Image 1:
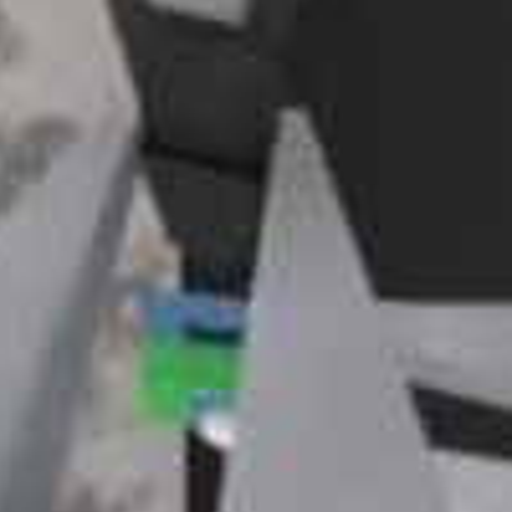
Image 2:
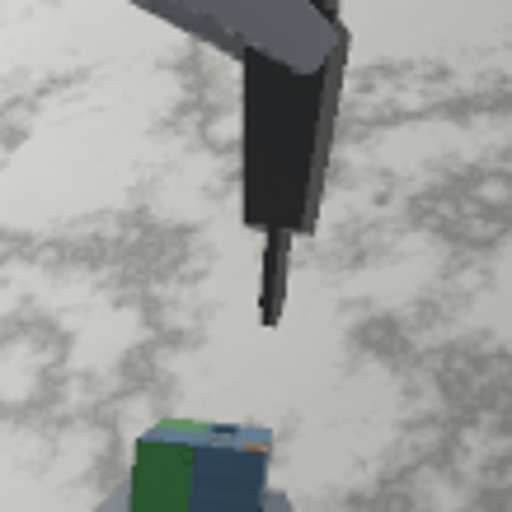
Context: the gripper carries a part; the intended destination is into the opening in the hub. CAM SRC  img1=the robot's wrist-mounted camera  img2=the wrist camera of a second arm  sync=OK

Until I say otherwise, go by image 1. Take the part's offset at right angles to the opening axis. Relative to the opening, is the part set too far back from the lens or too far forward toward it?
Too far back from the lens, 4 mm.
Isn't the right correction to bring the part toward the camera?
Yes
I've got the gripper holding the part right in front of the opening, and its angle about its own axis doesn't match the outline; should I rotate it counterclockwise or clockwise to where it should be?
Rotate it 10° counterclockwise.
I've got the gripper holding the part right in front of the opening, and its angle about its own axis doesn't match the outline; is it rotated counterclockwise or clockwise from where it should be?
It's rotated 10° clockwise from where it should be.
